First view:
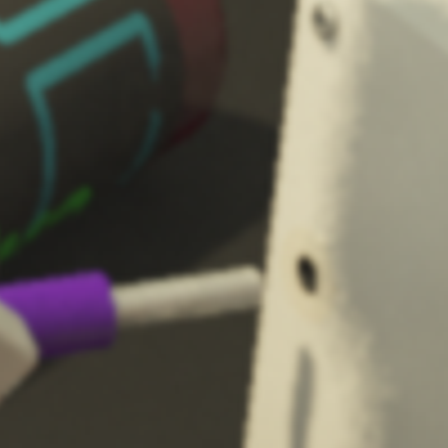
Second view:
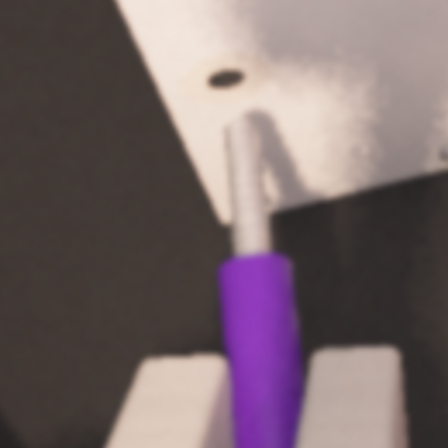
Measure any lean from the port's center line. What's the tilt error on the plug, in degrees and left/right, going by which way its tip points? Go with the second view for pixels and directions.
5° right
